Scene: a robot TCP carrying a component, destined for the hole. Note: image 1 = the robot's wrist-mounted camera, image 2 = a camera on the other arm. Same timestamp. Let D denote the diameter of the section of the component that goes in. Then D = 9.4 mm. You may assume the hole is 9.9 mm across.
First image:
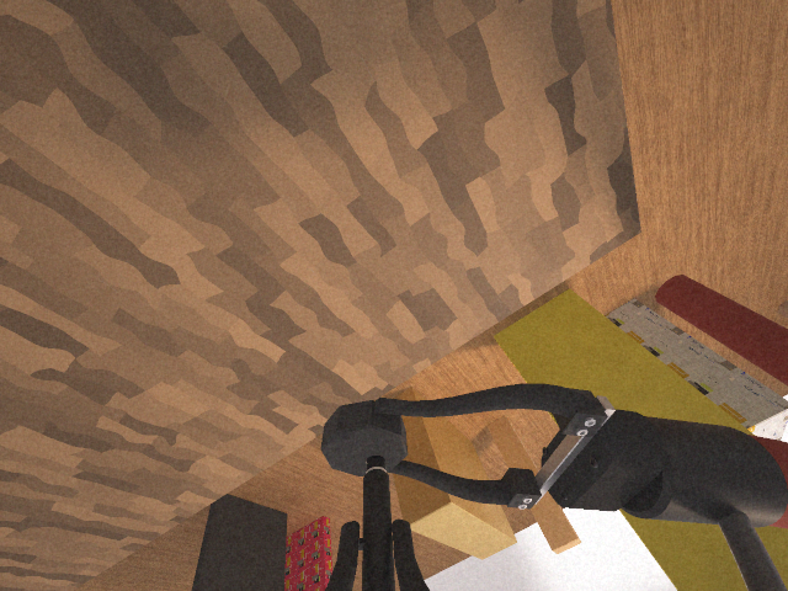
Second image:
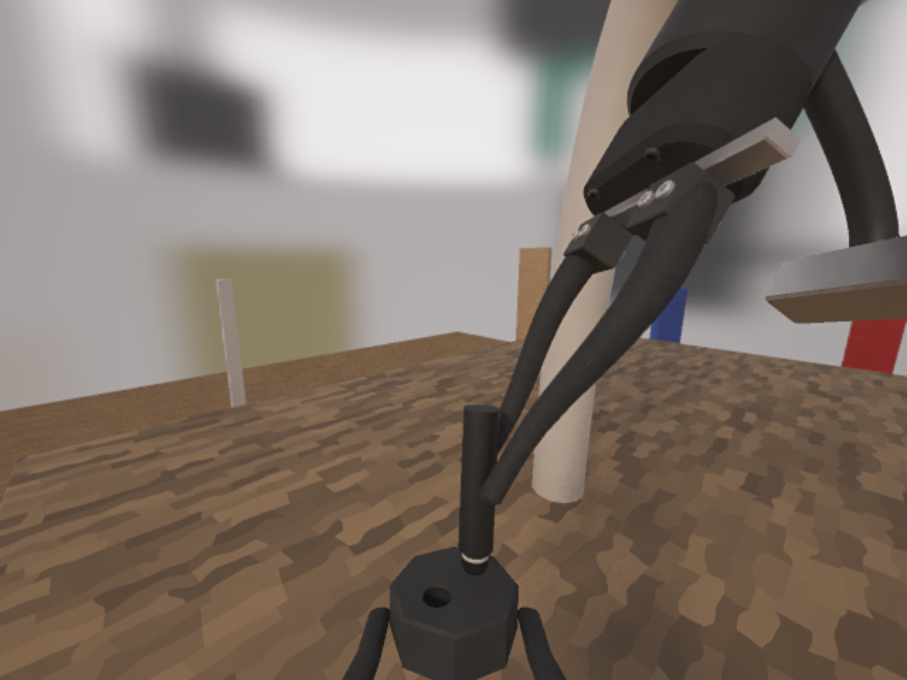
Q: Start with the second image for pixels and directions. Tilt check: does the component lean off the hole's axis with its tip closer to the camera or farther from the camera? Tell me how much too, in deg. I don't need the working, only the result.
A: farther, 1°
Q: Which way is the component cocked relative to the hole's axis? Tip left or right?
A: left
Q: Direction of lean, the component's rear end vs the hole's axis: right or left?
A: right
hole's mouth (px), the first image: (375, 460)
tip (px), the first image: (376, 462)
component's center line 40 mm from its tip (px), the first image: (378, 561)
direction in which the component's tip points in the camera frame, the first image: [-0.07, -0.51, 0.86]
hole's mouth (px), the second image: (437, 595)
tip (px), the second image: (474, 568)
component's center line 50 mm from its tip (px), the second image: (480, 426)
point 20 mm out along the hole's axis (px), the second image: (437, 538)
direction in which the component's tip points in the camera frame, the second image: [-0.04, 1.00, 0.05]
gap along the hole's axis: 8.5 mm
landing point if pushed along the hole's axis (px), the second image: (474, 592)
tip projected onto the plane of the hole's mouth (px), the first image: (376, 446)
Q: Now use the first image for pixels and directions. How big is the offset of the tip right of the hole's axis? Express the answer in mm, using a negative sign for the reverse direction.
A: 0.2
